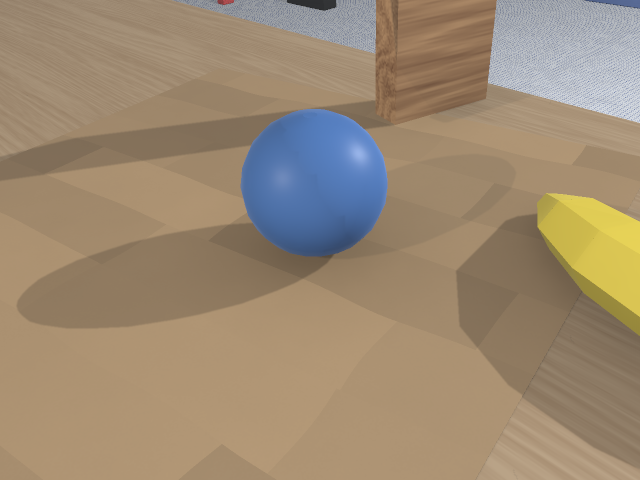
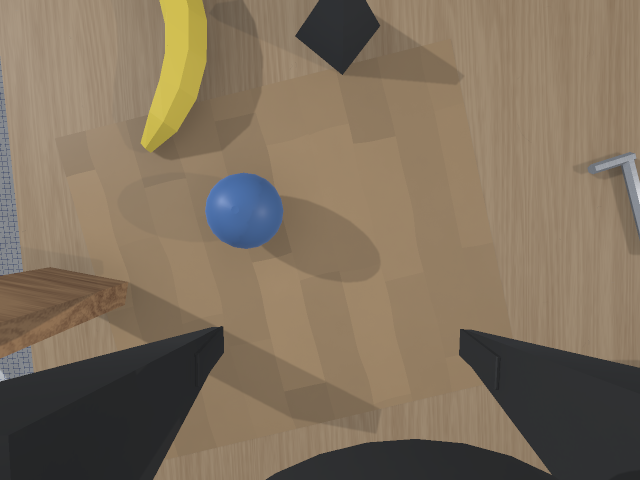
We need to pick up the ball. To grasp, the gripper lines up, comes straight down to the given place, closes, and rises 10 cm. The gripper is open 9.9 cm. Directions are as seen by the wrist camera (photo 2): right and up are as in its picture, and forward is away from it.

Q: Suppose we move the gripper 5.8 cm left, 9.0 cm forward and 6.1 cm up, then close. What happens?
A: It's held firmly, and lifts cleanly.
